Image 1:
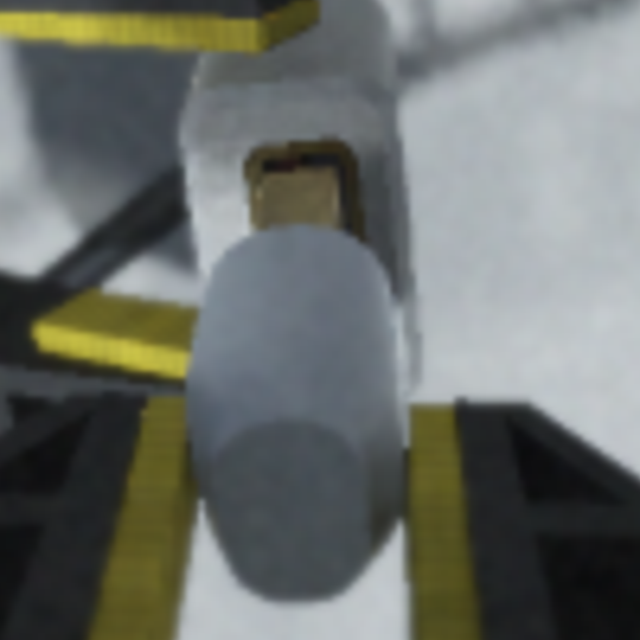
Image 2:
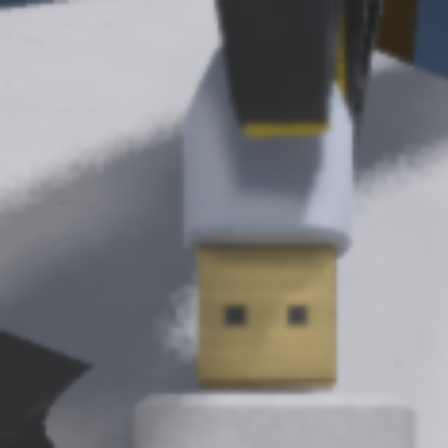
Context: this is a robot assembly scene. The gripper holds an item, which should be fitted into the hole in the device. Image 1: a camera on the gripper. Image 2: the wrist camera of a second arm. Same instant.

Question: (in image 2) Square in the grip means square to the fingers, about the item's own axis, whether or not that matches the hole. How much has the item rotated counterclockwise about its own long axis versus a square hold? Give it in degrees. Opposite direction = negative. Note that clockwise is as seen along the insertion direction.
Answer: 7.2
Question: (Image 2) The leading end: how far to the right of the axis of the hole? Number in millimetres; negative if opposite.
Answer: -0.1
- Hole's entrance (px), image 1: (311, 251)
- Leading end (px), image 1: (310, 260)
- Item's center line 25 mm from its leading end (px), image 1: (295, 465)
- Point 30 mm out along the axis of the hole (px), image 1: (294, 504)
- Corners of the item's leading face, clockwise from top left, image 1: (261, 172), (336, 165), (356, 343), (286, 350)
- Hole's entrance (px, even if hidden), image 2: (268, 404)
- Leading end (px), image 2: (267, 385)
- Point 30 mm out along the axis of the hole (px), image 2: (269, 71)
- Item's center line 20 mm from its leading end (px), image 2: (268, 161)
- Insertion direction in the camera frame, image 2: [0.00, 1.00, -0.10]
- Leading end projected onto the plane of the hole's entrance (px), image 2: (267, 404)
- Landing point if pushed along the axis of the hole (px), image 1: (311, 250)
